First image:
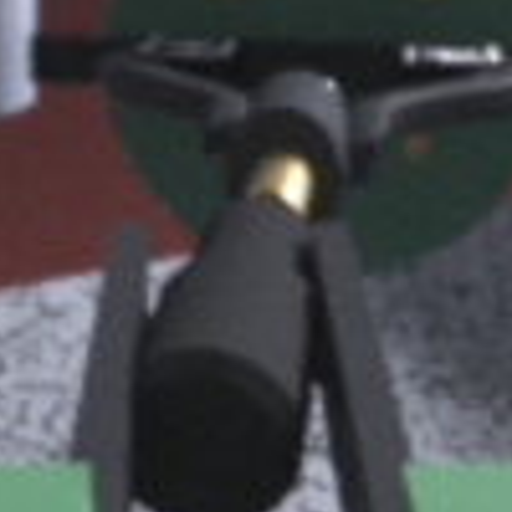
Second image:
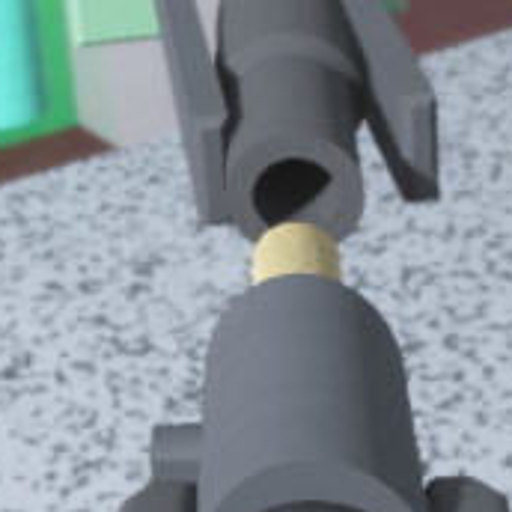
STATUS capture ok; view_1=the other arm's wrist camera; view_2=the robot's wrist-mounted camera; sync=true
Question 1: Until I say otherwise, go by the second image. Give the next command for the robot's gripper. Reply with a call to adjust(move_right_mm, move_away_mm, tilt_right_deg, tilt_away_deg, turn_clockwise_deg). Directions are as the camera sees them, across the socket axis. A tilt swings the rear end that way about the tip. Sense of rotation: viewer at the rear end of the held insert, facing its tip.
adjust(0.2, 0.1, 0, 0, 0)
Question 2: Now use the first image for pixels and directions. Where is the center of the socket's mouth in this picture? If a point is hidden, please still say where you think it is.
(258, 255)
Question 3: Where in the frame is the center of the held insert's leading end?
(269, 221)
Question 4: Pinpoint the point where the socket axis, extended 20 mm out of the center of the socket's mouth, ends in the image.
(275, 196)
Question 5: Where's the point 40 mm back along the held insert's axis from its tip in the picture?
(297, 129)
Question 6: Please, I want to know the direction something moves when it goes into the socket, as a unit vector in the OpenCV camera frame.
[-0.13, 0.27, -0.95]
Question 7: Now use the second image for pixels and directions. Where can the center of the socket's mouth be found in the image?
(295, 196)
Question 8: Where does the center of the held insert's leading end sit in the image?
(296, 258)
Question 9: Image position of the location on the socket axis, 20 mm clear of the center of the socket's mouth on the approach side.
(303, 326)
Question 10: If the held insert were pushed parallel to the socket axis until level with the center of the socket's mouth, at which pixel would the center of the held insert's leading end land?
(292, 195)
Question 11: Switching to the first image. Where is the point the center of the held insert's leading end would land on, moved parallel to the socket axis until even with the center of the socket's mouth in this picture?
(260, 254)
